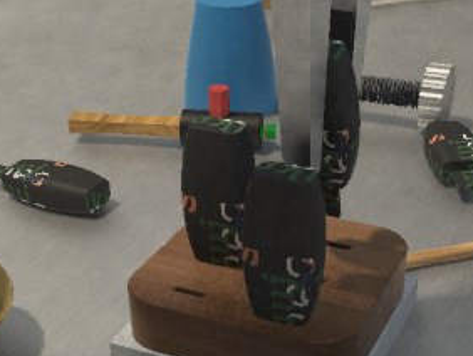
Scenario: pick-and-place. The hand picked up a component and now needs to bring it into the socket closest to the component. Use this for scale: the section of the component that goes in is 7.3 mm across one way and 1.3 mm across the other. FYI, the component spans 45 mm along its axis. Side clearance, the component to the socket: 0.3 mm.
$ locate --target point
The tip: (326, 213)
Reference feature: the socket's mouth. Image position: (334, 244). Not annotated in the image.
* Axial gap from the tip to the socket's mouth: 8.1 mm
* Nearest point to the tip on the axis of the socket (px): (336, 215)
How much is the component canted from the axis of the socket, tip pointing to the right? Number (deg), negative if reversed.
5.2
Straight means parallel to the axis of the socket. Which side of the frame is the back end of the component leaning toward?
Left
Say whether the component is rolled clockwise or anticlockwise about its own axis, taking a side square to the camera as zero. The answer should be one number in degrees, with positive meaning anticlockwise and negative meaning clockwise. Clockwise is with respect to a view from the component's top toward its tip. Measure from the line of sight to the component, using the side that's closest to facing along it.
-25.3
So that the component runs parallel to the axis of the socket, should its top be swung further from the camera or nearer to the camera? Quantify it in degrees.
15.1° further
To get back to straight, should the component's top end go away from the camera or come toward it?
Away
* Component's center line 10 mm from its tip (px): (324, 181)
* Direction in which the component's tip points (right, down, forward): [0.14, 0.64, 0.76]
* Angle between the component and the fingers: 15.9°
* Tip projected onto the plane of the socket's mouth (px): (325, 243)
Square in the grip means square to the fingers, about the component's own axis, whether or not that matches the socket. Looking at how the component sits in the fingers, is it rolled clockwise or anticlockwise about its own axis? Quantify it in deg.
2.1° clockwise
